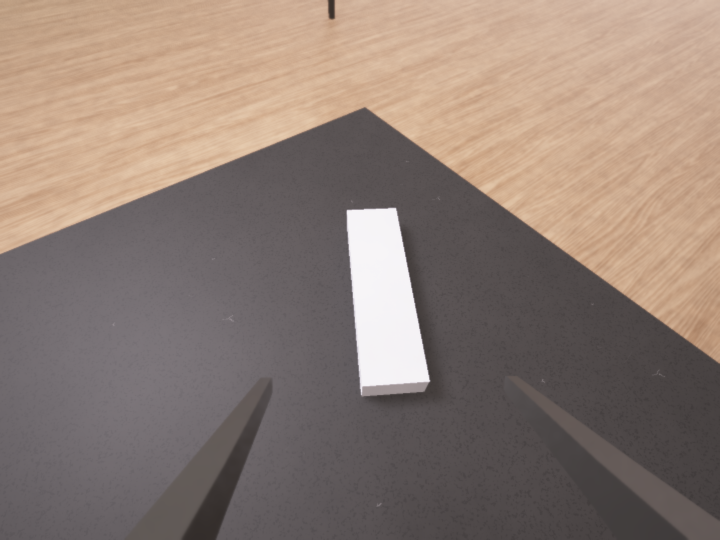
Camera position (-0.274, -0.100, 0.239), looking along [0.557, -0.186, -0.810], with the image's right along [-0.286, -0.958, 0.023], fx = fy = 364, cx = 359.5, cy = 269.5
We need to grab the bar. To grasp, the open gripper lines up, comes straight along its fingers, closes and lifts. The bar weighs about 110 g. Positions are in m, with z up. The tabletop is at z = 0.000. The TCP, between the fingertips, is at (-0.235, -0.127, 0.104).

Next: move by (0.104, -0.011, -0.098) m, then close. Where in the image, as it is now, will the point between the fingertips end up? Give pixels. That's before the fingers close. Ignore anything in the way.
(345, 291)

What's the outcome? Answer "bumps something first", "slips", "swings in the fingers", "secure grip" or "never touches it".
bumps something first

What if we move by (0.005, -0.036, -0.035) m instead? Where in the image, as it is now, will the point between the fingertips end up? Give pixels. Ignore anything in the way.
(450, 378)

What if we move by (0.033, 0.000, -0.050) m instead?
(360, 355)

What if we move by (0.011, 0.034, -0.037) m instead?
(303, 409)

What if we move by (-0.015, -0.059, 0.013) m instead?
(564, 365)
